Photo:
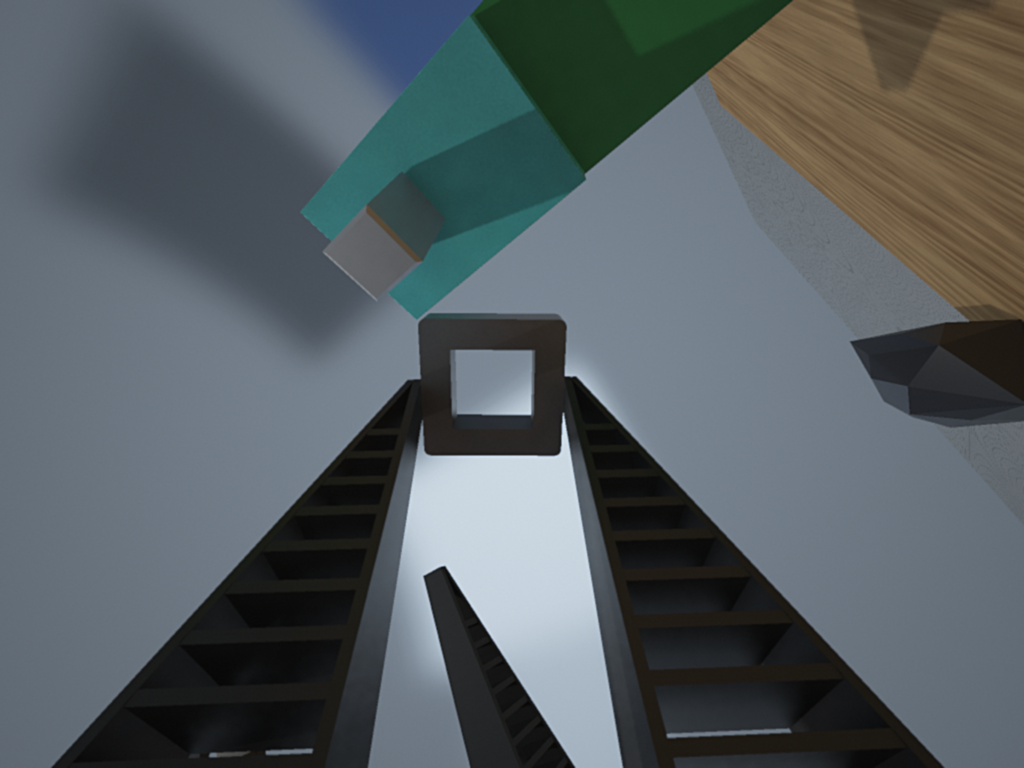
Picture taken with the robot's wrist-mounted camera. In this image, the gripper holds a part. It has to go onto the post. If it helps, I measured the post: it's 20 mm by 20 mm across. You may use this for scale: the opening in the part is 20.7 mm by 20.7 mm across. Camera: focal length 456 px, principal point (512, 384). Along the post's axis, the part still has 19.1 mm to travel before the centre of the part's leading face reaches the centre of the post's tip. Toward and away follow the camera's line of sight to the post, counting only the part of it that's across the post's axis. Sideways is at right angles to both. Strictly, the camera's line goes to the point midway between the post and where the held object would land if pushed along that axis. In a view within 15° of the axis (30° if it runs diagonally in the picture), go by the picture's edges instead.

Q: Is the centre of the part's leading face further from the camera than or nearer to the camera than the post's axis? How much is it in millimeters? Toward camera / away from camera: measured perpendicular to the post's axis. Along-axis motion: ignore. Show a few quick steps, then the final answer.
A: Leading end at (493, 378), post at (371, 258)
Gap along the axis ≈ 19.1 mm
Pushed straight on, it lands at (499, 341)
Its miss has a component of 26.7 px further from the camera
Scale that way ≈ 2.99 px/mm
Offset = 26.7 / 2.99 = 8.9 mm
Answer: Further, 8.9 mm

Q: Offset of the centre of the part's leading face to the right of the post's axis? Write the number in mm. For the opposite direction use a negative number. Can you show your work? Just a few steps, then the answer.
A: Leading end at (493, 378), post at (371, 258)
Gap along the axis ≈ 19.1 mm
Pushed straight on, it lands at (499, 341)
Its miss has a component of 149.7 px to the right
Scale that way ≈ 3.5 px/mm
Offset = 149.7 / 3.5 = 42.8 mm
Answer: 42.8

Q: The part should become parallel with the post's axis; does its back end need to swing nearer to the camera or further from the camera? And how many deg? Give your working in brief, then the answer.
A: Leading end at (493, 378)
10 mm back along its center line: (492, 389)
If it were straight, that would be at (490, 402)
The difference has a component of 11.0 px nearer to the camera
At about 3.12 px/mm, that's 11.0 / 3.12 = 3.5 mm
Its back end leans asin(3.5 / 10) = 20° that way, so its leading end points further from the camera
Answer: Further, 20°

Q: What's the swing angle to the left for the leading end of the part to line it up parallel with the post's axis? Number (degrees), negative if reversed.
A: 5
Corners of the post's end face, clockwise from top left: (365, 212), (415, 262), (376, 298), (326, 253)
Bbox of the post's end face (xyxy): [326, 212, 415, 298]
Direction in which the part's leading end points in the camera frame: [-0.01, -0.28, 0.96]
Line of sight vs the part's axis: 16°
